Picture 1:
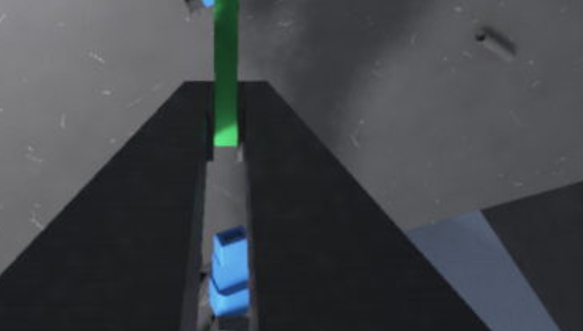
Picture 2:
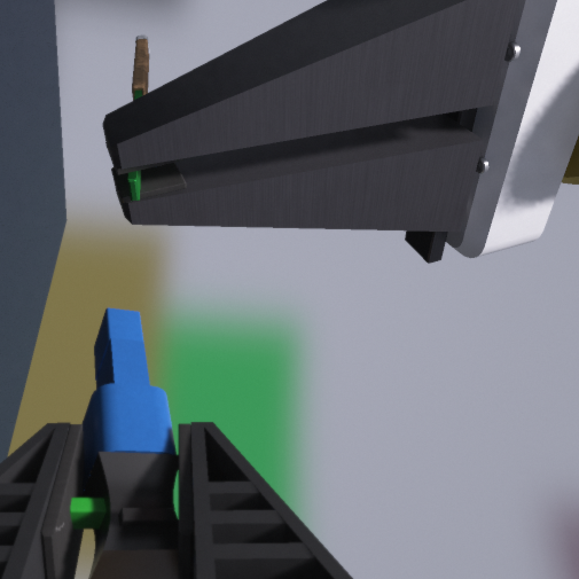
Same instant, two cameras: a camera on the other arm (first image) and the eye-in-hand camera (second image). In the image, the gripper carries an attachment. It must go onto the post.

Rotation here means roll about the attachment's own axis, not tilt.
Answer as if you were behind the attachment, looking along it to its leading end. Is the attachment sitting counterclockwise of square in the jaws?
no
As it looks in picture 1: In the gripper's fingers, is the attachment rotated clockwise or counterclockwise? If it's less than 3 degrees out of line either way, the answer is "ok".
counterclockwise
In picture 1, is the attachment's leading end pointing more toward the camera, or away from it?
toward
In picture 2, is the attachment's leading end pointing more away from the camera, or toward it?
away
